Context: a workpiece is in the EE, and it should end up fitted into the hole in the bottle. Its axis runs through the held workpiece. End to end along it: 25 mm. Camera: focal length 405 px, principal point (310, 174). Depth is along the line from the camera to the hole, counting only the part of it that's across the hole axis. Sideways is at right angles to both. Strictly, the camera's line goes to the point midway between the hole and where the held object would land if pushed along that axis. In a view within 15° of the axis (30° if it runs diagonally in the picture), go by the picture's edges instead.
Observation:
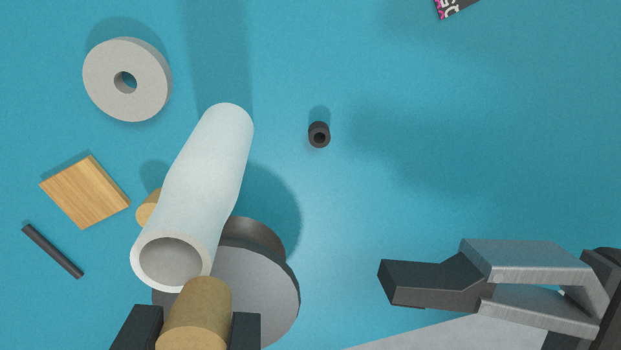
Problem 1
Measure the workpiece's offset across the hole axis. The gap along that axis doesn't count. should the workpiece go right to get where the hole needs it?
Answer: no

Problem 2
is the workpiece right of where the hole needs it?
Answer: yes

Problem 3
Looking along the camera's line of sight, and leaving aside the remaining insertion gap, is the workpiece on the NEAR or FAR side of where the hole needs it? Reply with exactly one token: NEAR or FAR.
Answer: FAR

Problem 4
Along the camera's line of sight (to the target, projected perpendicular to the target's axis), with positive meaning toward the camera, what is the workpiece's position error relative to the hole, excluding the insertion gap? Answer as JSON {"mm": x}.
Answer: {"mm": -7.2}

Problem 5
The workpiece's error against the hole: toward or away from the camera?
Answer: Away
